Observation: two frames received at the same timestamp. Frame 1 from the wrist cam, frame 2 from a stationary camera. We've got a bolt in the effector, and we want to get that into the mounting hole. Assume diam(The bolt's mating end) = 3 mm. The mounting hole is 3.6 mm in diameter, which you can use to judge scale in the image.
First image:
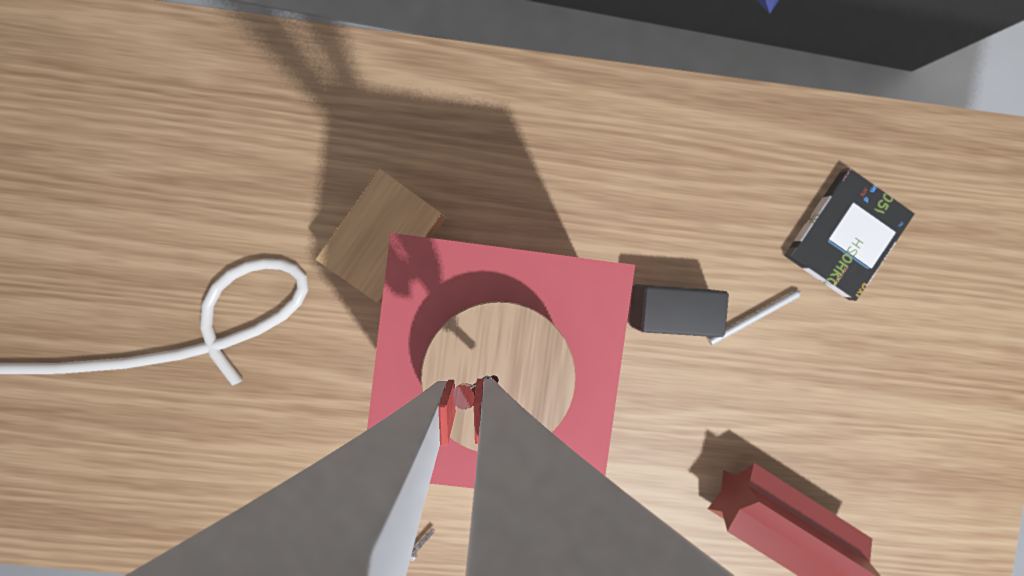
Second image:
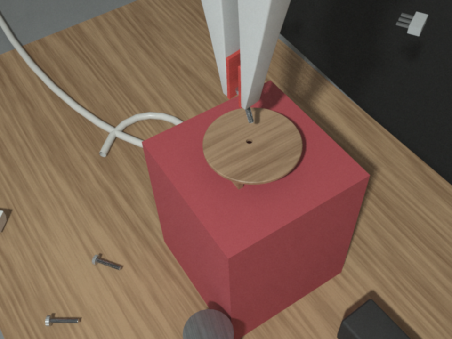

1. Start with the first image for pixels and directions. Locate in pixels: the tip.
(487, 379)
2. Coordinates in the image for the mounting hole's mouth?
(493, 380)
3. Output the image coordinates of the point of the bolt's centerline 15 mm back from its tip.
(470, 391)
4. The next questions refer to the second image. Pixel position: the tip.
(251, 121)
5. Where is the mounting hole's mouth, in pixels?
(249, 141)
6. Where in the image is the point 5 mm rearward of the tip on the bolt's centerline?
(249, 113)
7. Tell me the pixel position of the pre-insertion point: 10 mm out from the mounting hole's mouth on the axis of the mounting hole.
(249, 128)
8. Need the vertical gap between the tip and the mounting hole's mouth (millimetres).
12
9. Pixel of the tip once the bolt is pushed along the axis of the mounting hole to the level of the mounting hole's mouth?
(251, 136)
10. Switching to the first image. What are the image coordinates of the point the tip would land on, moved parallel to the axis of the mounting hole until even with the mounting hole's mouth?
(488, 371)
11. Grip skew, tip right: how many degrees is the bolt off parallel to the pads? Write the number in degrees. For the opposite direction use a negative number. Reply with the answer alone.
19
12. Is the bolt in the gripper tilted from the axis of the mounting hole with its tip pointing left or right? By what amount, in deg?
19° right
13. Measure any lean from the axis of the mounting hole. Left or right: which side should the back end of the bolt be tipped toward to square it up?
Right
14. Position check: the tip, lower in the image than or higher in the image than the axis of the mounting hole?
Higher
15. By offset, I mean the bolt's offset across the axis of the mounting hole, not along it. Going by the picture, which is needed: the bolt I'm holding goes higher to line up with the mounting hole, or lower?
lower
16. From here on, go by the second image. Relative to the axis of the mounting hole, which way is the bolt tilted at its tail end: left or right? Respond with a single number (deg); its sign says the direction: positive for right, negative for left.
-13
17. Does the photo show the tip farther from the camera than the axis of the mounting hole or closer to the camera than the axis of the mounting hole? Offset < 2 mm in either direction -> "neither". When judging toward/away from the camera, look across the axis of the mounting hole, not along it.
Farther
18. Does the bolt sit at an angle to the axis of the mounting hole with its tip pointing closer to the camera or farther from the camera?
Closer
